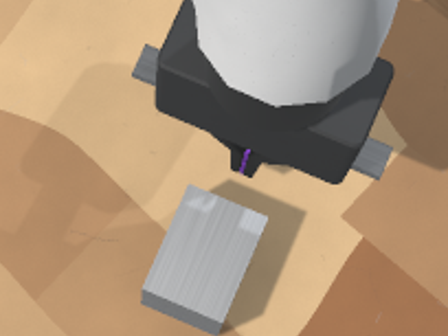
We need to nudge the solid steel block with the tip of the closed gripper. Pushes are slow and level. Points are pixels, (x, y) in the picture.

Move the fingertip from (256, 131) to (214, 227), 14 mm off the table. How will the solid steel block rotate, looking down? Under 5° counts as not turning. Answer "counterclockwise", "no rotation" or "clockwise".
no rotation
